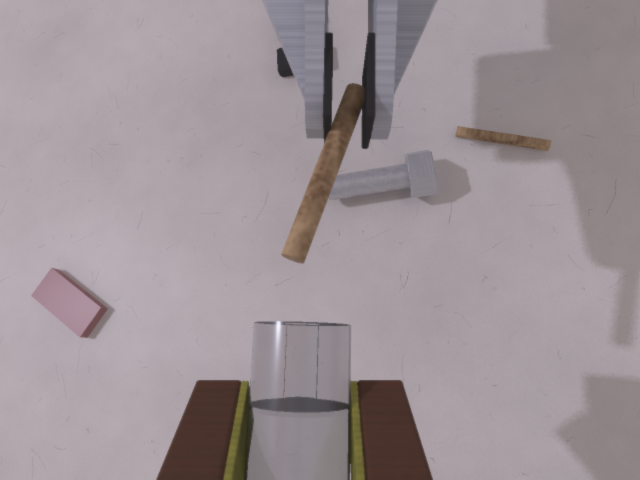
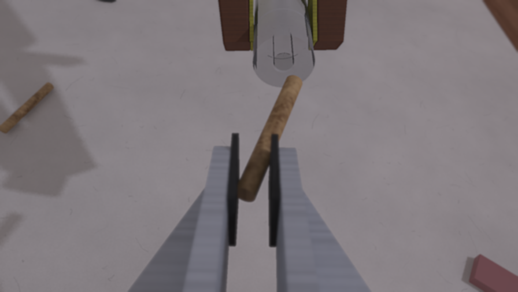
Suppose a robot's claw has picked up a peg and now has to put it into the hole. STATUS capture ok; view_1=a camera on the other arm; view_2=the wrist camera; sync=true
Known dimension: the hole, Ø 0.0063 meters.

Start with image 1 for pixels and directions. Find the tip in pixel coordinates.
(292, 258)
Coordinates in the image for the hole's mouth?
(302, 323)
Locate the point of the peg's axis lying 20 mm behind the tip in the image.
(326, 170)
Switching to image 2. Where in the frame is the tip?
(294, 82)
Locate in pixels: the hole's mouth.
(283, 62)
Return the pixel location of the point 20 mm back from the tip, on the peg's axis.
(272, 131)
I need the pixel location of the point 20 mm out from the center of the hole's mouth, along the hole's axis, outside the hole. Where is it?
(286, 106)
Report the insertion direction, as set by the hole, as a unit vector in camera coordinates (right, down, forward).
[0.01, -0.73, 0.68]
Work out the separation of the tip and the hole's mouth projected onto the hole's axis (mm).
12
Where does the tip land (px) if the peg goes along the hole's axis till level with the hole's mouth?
(292, 56)
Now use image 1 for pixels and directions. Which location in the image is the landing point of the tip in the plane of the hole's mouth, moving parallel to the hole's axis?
(289, 323)
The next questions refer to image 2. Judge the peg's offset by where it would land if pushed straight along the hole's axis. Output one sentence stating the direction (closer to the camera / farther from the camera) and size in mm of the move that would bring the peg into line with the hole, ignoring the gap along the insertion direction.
Move it 2 mm farther from the camera.
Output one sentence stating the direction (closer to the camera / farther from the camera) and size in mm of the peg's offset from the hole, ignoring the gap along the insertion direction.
The peg is 2 mm closer to the camera.
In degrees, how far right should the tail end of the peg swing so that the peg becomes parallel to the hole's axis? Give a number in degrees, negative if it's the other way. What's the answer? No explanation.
+18
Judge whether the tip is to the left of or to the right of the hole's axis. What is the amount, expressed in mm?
3 mm right
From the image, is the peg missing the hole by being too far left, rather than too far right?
No
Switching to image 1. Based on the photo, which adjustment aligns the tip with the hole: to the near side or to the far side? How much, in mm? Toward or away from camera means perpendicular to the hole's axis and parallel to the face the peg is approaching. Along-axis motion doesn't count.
2 mm to the far side
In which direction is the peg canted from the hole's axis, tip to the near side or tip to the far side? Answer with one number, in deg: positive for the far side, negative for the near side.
0
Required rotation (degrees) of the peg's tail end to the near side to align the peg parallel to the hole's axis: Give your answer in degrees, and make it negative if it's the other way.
0
